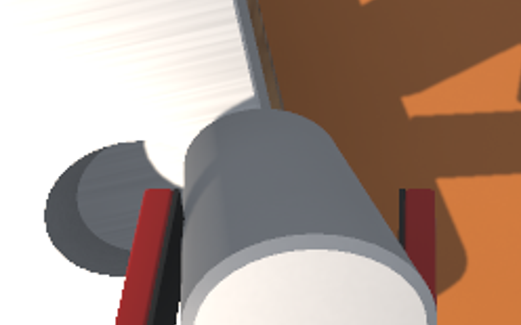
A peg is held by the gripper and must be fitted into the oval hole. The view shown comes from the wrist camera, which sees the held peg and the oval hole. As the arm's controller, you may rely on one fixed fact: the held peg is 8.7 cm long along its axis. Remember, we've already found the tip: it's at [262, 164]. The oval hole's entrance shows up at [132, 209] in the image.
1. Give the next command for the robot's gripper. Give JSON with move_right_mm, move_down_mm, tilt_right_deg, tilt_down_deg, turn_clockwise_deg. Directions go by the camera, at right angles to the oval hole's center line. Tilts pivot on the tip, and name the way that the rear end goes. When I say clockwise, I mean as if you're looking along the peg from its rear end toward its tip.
{"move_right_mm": -20.5, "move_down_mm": 7.2, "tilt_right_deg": -6, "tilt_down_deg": -6, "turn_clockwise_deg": -12}
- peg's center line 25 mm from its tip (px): [271, 196]
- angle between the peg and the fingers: 32°
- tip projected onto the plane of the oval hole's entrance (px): [262, 163]
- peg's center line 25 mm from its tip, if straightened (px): [253, 179]
